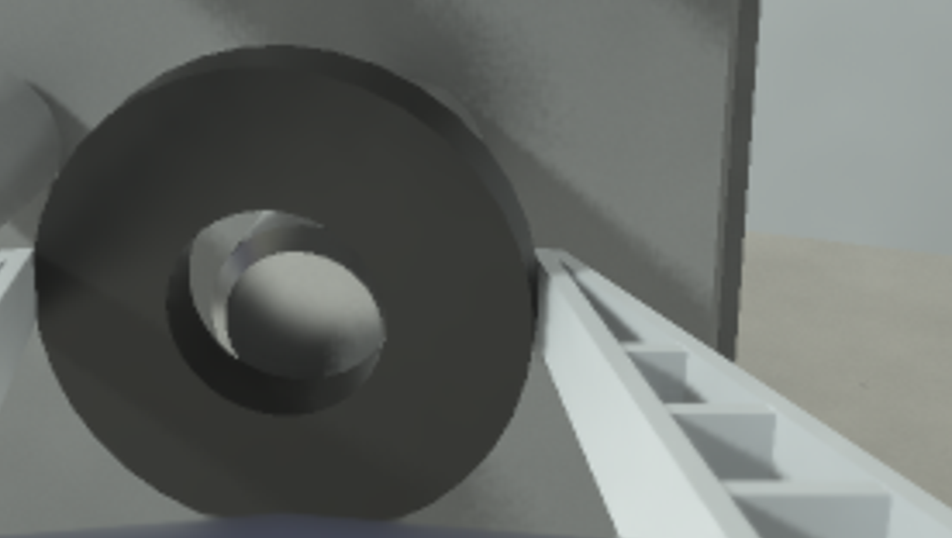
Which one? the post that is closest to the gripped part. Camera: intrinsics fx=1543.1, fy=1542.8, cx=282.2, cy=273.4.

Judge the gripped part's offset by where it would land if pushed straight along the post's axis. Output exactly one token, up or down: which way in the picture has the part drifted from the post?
up

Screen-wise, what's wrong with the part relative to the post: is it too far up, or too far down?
It's too far up on the screen.

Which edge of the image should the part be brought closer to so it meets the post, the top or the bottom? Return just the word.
bottom

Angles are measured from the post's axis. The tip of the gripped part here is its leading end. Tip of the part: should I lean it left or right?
Right.
